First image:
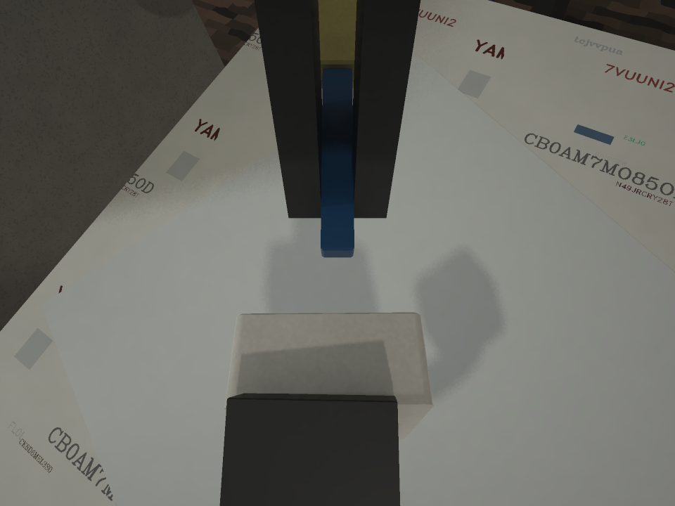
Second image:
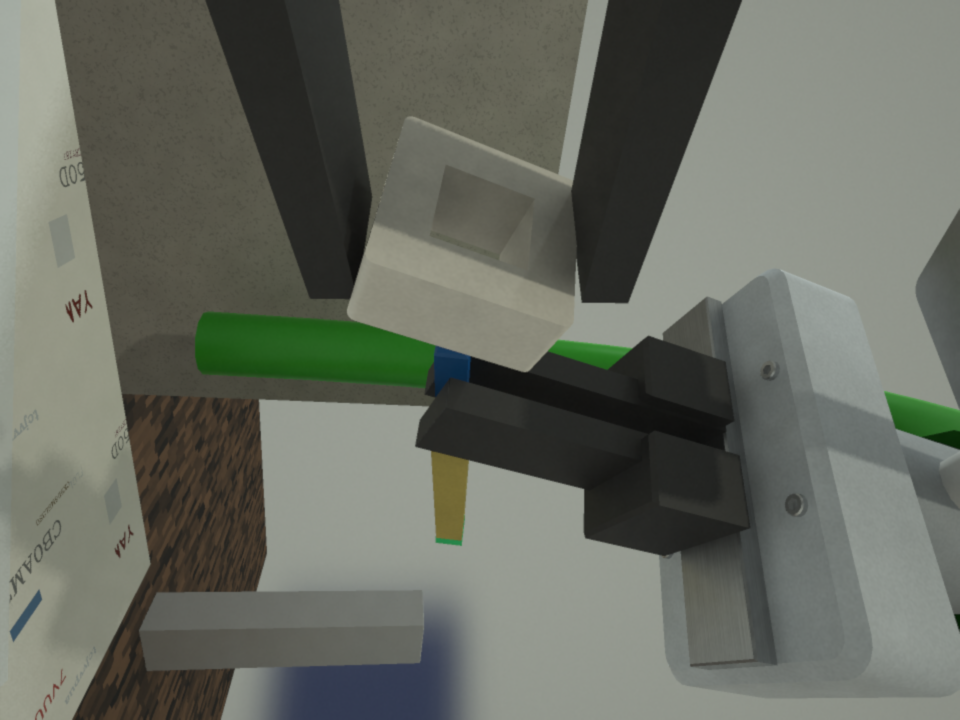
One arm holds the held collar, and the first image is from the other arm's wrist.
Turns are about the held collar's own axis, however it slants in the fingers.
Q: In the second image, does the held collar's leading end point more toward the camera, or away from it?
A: Away

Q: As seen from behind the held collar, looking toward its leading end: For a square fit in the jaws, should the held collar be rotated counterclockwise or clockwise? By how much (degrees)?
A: Counterclockwise, 7°
